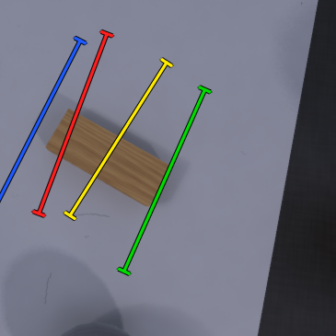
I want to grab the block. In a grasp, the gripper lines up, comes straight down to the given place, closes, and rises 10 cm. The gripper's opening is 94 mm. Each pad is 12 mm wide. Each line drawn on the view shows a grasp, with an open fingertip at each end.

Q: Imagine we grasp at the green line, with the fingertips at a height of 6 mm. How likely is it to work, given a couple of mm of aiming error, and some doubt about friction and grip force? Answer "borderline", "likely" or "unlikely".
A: likely
